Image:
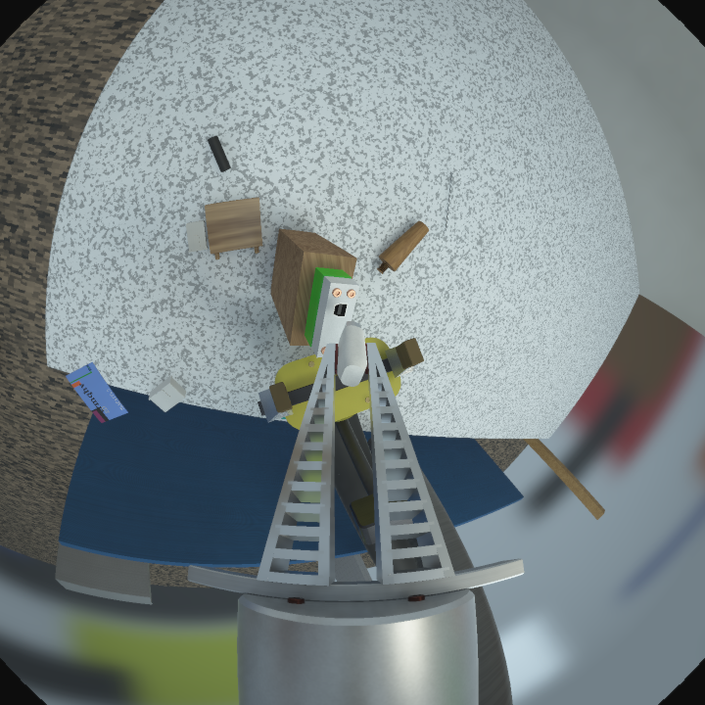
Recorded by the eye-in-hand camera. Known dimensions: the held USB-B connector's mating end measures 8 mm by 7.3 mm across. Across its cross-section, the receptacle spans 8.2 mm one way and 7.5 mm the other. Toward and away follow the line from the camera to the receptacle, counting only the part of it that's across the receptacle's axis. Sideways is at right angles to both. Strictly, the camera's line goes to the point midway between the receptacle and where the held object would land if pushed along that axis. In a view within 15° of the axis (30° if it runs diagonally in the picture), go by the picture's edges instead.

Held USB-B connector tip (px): (351, 327)
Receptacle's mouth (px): (340, 310)
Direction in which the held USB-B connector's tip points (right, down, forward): [-0.01, -0.52, 0.85]
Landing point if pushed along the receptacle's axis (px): (338, 311)

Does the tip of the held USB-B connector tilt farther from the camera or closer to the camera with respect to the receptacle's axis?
Farther

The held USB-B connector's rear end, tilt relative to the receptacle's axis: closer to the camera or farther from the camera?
Closer

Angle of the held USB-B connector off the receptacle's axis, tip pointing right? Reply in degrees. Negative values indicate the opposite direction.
15.7

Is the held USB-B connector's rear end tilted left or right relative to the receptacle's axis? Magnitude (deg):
Left, 15.7°

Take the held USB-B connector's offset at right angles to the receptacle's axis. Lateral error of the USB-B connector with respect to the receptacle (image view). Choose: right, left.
Left

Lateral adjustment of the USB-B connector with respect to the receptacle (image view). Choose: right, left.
Right
